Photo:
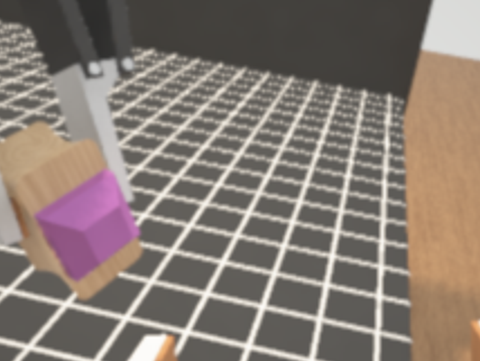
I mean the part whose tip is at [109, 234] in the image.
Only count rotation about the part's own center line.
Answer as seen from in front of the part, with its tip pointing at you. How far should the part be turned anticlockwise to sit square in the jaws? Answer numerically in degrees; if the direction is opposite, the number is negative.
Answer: -17
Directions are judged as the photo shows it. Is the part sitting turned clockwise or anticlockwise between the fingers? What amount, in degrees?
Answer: anticlockwise, 17 deg
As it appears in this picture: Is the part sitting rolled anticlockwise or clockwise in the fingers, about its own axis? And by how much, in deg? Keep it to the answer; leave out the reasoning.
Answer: anticlockwise, 17 deg
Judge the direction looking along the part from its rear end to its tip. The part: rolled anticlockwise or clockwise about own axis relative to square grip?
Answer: clockwise
